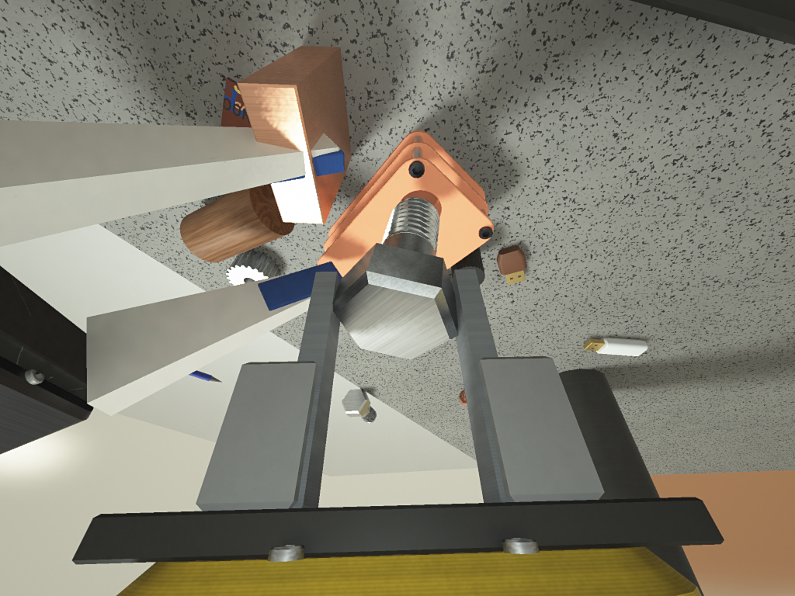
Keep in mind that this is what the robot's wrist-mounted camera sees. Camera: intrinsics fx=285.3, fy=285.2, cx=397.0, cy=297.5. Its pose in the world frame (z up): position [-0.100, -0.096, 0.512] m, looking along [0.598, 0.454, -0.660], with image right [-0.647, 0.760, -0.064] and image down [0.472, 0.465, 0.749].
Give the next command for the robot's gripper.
Tilt the held bolt's rear end 5 degrees to the right and 4 degrees away from the viewer, pivoting on its leading end. Move the held bolt 2 mm to the right and 8 mm away from the viewer. Then guide it straight in.
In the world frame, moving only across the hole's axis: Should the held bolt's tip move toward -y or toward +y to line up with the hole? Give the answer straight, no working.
+y
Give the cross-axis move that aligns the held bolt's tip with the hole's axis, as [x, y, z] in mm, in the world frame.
[4.5, 6.4, 0.0]
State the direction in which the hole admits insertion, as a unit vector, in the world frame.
[0.00, 0.00, -1.00]
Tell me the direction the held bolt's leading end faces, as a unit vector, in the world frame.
[-0.01, 0.11, -0.99]
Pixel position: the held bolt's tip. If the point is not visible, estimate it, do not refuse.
[415, 219]
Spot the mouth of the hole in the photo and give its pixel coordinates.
[419, 210]
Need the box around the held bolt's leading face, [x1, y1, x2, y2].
[393, 197, 437, 238]
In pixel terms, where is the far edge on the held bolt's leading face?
[414, 238]
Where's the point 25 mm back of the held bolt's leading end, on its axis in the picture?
[407, 255]
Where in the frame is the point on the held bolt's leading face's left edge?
[393, 217]
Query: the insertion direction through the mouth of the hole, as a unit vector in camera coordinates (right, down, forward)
[0.06, -0.75, 0.66]
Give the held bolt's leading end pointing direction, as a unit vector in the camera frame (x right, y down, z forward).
[0.15, -0.70, 0.70]
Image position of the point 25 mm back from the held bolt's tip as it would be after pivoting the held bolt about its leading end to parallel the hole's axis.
[413, 259]
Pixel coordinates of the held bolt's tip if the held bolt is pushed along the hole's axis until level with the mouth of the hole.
[416, 195]
